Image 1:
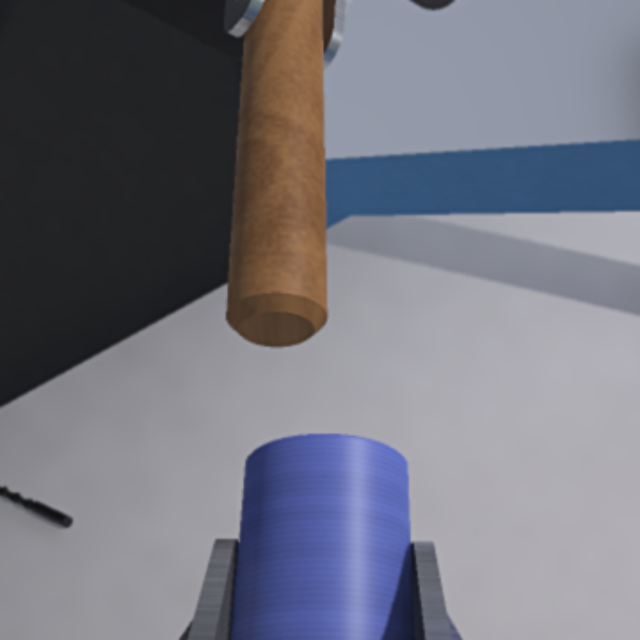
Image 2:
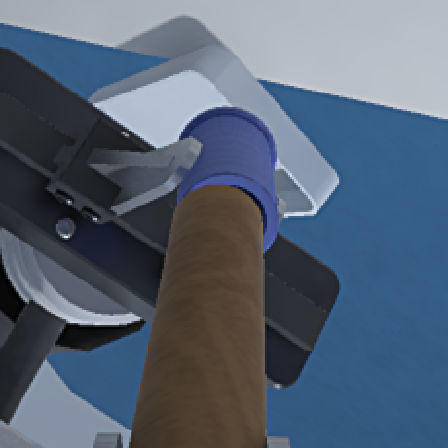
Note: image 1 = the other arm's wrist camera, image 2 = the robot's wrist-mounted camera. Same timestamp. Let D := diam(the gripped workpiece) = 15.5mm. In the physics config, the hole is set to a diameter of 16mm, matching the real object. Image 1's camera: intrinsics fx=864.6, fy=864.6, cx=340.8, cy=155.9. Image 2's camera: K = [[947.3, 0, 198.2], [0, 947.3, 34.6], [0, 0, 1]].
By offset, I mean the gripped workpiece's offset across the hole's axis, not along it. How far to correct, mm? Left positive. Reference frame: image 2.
-2 mm

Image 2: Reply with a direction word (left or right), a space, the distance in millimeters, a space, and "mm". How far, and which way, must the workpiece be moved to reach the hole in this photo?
right 2 mm

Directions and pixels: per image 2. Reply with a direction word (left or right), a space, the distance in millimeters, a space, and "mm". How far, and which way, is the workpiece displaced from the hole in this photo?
left 2 mm

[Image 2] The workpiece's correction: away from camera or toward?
Away from the camera.

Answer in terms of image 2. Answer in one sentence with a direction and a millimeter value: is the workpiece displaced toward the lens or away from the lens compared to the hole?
It is displaced 11 mm toward the lens.

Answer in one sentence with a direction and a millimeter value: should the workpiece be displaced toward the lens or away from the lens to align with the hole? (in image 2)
It should be displaced 11 mm away from the lens.

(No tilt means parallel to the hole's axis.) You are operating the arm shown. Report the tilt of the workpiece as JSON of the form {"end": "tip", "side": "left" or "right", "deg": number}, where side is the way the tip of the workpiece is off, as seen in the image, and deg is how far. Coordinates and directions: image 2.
{"end": "tip", "side": "right", "deg": 2}

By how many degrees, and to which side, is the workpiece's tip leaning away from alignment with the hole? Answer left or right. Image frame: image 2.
2 degrees, right
